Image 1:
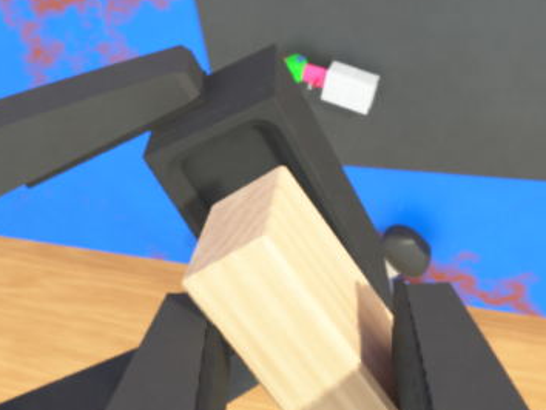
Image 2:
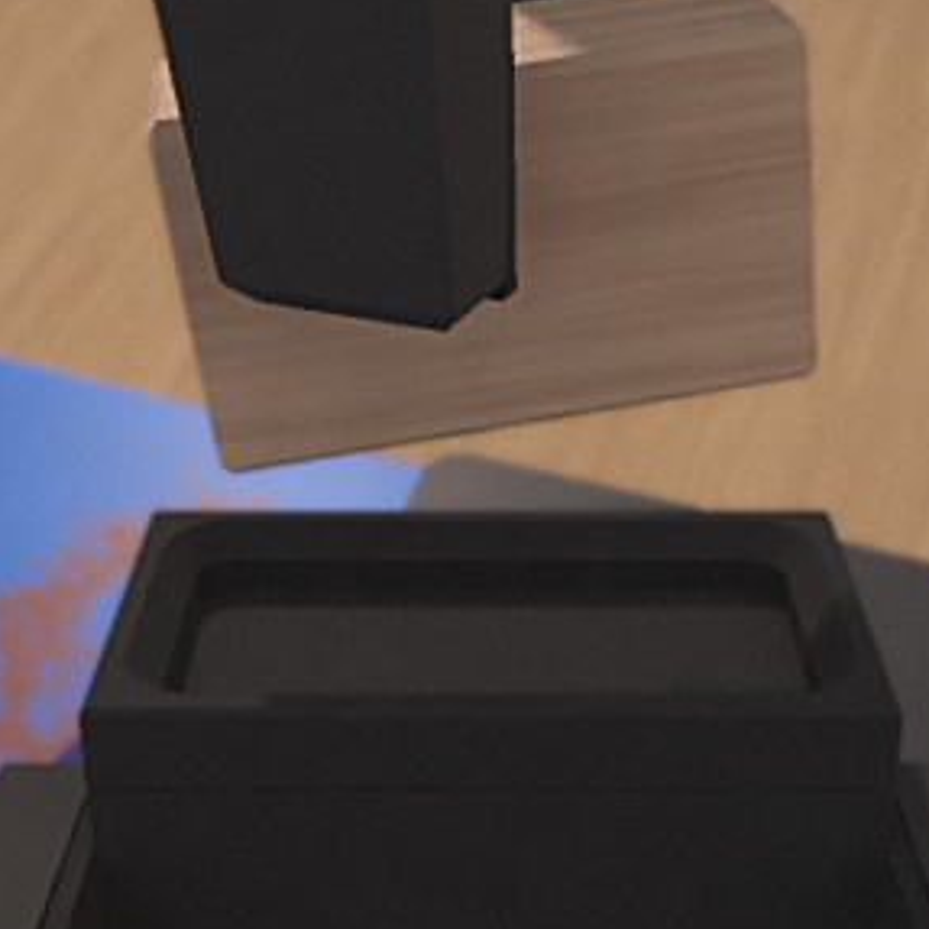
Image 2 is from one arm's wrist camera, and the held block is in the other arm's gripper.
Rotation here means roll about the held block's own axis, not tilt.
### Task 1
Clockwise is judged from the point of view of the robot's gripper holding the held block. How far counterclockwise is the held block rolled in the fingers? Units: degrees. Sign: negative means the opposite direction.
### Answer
+32
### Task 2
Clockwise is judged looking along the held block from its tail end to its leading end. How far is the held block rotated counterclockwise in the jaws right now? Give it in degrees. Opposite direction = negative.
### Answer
+32
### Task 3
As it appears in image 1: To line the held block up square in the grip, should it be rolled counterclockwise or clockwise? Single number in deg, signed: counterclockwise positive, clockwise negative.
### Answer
-32
